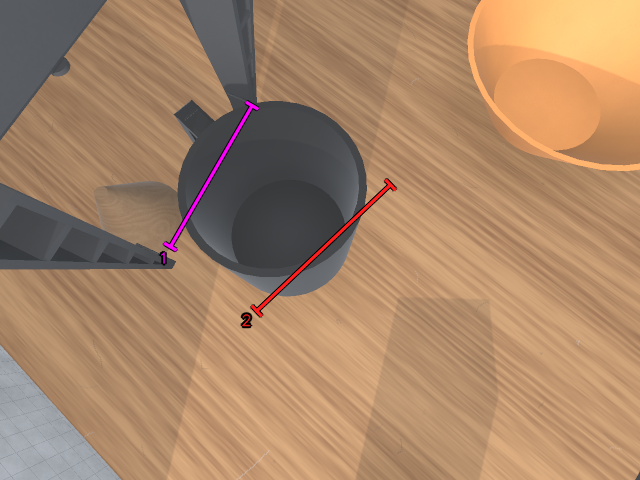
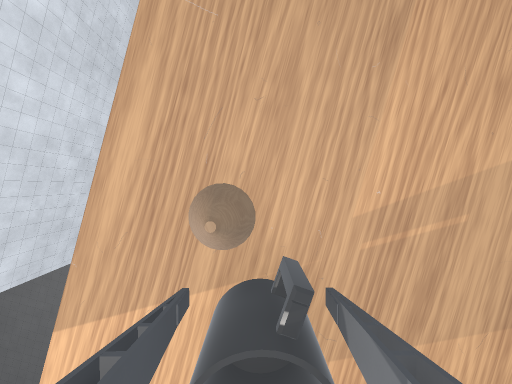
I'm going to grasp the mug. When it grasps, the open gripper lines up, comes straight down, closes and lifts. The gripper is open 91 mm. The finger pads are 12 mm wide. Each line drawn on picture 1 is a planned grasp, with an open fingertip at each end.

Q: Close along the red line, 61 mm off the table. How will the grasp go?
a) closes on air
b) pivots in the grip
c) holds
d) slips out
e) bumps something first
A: d
